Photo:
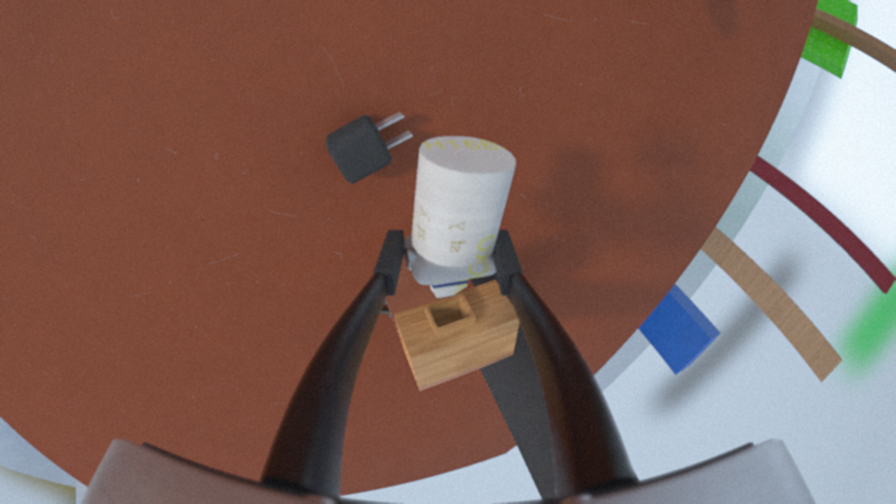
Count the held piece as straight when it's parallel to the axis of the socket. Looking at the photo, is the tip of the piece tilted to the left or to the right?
To the left.

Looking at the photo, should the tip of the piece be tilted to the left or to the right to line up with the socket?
To the right.

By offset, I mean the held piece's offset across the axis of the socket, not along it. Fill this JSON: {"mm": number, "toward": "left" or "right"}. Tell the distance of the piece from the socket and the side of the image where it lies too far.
{"mm": 2, "toward": "left"}

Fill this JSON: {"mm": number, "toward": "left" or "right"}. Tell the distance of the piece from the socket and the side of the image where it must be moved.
{"mm": 2, "toward": "right"}

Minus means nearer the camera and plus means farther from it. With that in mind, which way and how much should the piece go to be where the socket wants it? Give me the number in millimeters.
+2 mm

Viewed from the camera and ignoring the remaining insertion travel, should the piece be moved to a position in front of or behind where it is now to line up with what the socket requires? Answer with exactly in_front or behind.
behind

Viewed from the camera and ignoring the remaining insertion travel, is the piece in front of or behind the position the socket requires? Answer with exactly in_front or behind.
in_front

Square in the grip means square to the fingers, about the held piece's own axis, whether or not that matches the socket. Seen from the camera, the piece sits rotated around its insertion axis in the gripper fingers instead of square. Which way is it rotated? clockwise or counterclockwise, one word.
counterclockwise

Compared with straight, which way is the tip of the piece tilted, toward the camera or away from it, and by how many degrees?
Toward the camera, 2.2°
